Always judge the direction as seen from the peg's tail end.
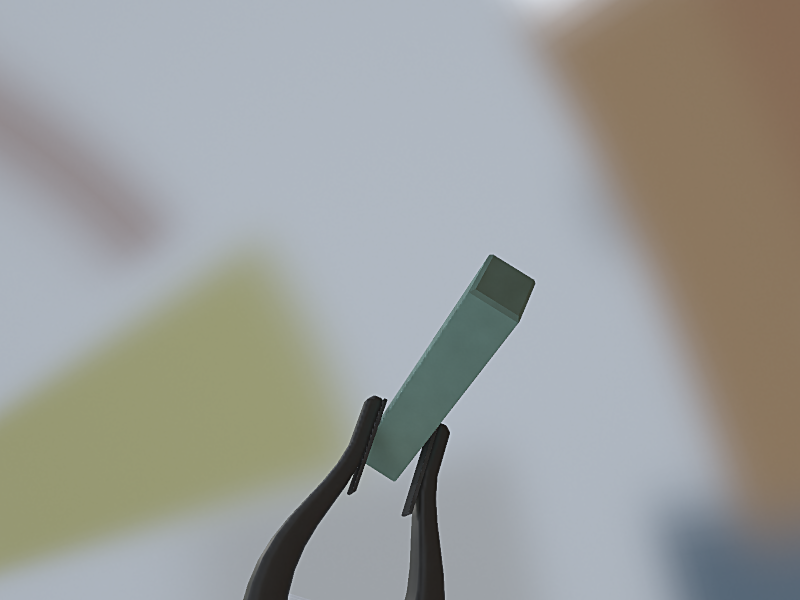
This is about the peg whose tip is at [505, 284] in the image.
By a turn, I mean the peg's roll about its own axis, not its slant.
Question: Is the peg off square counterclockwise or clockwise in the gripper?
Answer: Counterclockwise
